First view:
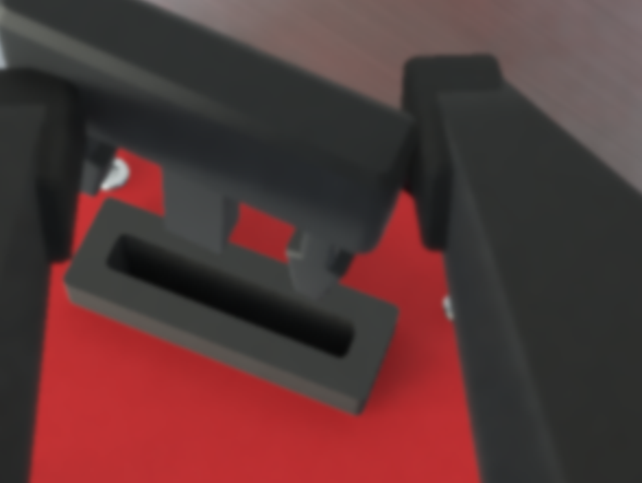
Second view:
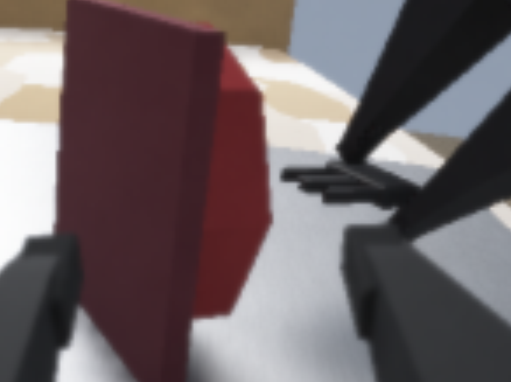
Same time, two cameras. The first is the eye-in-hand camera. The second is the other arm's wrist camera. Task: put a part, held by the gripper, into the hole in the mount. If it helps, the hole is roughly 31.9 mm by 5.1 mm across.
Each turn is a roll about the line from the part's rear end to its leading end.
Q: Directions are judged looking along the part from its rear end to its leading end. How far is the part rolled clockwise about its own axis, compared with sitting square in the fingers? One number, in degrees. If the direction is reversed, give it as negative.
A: 27

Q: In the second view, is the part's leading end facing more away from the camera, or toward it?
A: toward

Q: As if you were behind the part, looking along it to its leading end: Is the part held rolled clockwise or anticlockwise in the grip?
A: clockwise

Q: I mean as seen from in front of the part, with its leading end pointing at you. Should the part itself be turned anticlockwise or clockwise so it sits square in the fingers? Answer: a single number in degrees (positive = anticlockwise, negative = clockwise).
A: -27
